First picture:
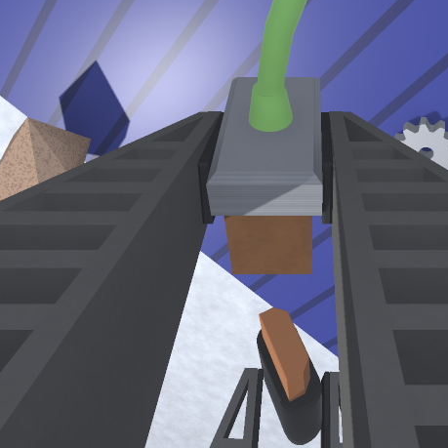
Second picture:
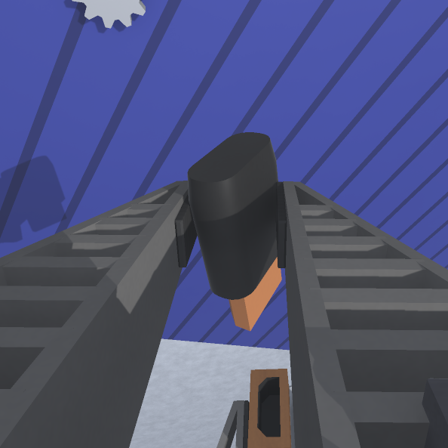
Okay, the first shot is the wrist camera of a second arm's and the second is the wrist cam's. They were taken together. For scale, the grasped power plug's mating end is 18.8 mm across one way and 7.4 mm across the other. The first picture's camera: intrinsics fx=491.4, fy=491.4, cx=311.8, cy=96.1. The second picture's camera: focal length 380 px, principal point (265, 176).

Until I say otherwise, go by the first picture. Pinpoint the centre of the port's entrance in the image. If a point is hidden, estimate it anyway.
(276, 218)
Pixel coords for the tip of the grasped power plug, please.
(285, 339)
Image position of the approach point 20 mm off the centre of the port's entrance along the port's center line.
(280, 281)
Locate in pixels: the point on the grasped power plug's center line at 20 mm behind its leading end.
(289, 370)
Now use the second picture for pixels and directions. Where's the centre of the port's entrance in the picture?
(268, 405)
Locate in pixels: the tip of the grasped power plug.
(255, 300)
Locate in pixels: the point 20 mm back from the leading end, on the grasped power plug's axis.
(246, 244)
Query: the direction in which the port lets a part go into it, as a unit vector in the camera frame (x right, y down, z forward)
[0.08, 0.81, 0.58]
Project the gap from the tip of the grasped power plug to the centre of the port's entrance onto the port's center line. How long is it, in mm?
52 mm
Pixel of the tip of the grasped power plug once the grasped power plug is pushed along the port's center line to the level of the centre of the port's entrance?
(269, 390)
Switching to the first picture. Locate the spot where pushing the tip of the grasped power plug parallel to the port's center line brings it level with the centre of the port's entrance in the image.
(277, 198)
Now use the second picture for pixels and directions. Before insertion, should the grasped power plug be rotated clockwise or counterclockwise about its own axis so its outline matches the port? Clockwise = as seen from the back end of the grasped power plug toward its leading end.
Counterclockwise
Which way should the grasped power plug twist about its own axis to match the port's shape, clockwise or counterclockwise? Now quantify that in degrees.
26 degrees counterclockwise
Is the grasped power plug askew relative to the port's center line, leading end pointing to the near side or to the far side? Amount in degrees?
5 degrees to the near side
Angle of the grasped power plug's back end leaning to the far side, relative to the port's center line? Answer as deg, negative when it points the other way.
5
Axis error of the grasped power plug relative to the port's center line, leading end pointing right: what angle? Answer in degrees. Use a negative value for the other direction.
0
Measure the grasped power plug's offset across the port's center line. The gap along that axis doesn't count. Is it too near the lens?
No
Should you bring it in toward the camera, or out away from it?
In toward the camera
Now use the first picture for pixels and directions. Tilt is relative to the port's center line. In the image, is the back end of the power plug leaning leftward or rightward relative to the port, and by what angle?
Rightward, 2°
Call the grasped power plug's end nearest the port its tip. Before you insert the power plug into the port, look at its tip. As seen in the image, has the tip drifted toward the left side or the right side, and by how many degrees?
The left side, 2 degrees
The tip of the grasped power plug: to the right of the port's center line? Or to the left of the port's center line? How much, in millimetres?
0 mm
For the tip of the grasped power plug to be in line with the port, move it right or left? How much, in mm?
0 mm
